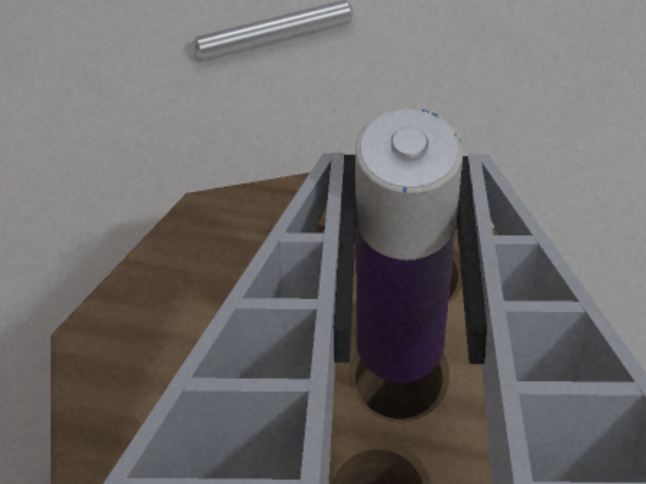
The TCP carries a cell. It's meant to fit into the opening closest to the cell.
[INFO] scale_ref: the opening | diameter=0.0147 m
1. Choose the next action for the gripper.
It's lined up and straight, so slide it straight in.
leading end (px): [400, 342]
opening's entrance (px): [399, 373]
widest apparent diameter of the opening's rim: 88 px
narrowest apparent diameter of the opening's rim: 81 px
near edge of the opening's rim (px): [397, 415]
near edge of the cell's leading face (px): [398, 383]
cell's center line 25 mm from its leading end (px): [404, 254]
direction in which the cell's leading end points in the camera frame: [-0.02, 0.74, 0.67]
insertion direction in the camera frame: [-0.01, 0.75, 0.66]
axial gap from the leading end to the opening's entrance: 10.0 mm
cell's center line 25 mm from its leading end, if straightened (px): [403, 252]
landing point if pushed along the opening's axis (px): [399, 373]
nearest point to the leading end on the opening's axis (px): [400, 342]
